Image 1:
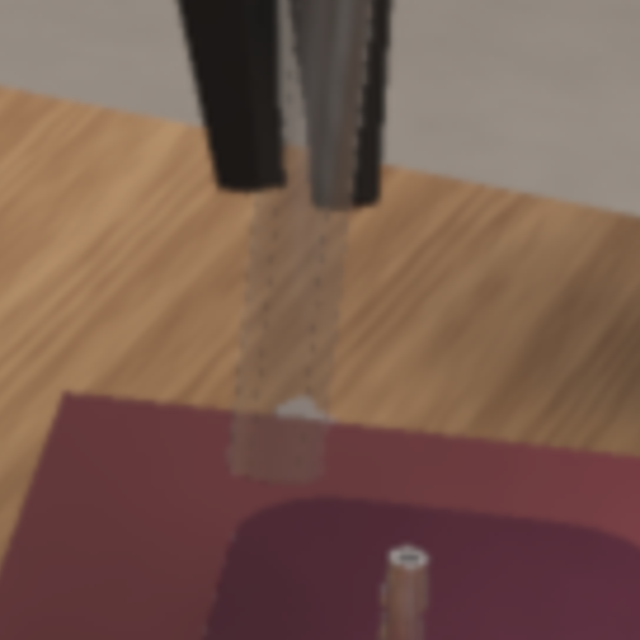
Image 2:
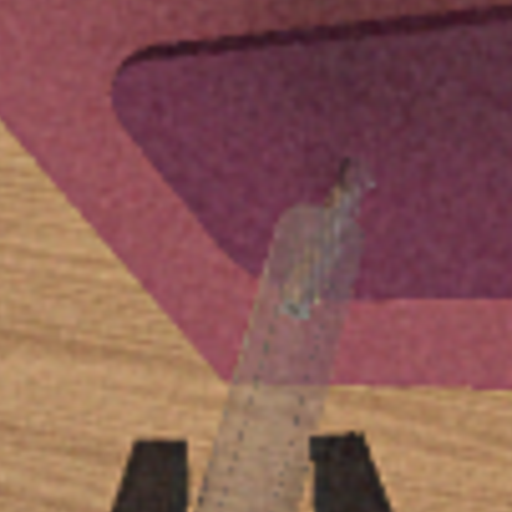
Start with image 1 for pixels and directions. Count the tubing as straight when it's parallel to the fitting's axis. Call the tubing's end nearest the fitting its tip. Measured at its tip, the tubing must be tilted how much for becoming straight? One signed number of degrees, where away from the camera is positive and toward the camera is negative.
+10°
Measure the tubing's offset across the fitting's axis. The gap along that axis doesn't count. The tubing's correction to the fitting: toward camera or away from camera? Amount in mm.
Toward camera, 13.2 mm.
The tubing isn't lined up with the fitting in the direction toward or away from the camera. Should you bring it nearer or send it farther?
Nearer
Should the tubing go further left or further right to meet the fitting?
right
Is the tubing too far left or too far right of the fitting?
left
